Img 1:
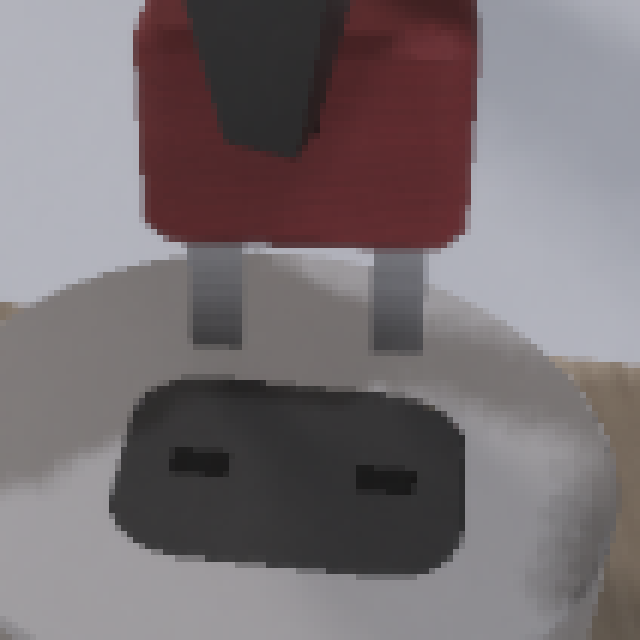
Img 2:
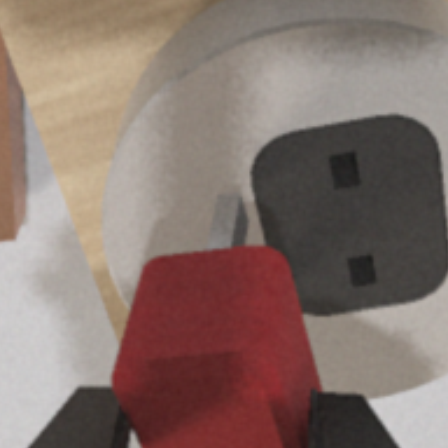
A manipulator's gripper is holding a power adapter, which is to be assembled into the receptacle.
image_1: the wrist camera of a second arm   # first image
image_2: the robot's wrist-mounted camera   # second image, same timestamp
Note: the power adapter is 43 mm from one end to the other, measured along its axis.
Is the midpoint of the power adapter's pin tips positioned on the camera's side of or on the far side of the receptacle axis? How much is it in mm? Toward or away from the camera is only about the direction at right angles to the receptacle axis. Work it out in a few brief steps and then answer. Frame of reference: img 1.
Img 1: tip at [307, 345], receptacle at [292, 471]
Img 2: tip at [248, 255], receptacle at [353, 222]
Let g be the gap along the axis, d the offset away from img 1's camera, and s the offset to the right in img 1
s ≈ 0.7 mm
In img 1 it looks 15.7 mm out along the axis: 0.76 g + 0.65 d = 15.7
In img 2 it looks -19.2 mm across the axis (right is positive): -1.0 d - 0.05 s = -19.2
Solving: g = 4.3 mm, d = 19.2 mm
Answer: Far side, 19.2 mm
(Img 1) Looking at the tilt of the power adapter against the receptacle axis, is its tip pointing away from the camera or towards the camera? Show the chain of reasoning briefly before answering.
If it were straight, the power adapter would be seen about 53° from end-on
It's seen about 60° from end-on
Its rear end leans 60 - 53 = 7° away from the camera, so its tip points towards the camera
Answer: Towards
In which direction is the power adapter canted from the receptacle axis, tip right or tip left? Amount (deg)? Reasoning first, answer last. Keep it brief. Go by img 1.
Tip at [307, 345]
20 mm back along its center line: [308, 196]
If it were straight, that would be at [317, 206]
The difference has a component of 9.6 px left
At about 8.57 px/mm, that's 9.6 / 8.57 = 1.1 mm
Its rear end leans asin(1.1 / 20) = 3° that way, so its tip points right
Answer: Right, 3 deg
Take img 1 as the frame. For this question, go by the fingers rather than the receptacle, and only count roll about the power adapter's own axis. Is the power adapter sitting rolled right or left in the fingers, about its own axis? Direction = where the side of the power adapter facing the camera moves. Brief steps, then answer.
Across its tip, its midline runs from [193, 341] to [420, 349]
Square in the fingers, that would run from [200, 326] to [416, 364]
So it's rolled about 15° right
Answer: Right
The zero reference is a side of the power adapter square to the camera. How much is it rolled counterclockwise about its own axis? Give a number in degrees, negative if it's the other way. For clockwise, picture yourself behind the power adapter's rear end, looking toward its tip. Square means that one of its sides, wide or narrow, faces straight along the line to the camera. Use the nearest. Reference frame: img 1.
-3
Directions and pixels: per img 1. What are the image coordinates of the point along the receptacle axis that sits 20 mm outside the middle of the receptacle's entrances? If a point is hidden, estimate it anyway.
[302, 333]
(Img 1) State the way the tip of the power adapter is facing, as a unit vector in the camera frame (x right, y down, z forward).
[-0.02, 0.80, 0.60]
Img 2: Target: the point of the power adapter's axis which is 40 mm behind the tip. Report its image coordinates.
[220, 439]
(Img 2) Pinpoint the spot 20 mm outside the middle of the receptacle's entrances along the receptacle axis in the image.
[365, 293]
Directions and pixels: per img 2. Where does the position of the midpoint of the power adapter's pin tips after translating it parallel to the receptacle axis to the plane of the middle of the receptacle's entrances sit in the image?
[248, 241]
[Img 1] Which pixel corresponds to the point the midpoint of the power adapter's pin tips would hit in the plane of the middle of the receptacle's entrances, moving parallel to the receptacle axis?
[305, 372]
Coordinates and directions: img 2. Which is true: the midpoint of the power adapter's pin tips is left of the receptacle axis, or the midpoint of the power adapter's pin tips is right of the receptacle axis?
Left
